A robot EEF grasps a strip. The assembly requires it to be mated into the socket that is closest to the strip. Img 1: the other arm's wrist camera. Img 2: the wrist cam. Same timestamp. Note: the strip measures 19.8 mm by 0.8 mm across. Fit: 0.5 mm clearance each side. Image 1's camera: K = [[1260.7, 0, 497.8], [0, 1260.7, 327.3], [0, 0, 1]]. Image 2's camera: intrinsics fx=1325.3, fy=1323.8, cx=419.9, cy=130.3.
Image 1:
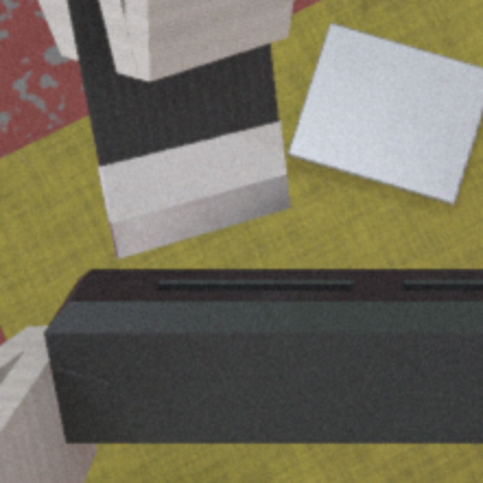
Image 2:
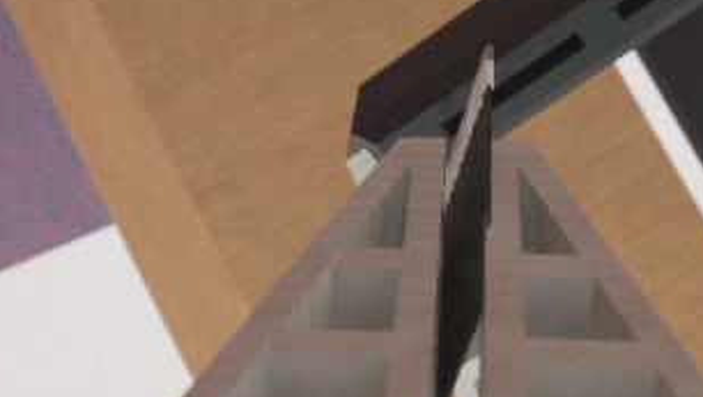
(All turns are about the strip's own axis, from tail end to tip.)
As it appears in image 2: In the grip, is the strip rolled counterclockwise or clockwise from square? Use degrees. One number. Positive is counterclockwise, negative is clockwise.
-14
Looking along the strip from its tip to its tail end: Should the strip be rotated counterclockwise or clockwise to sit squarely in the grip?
Clockwise
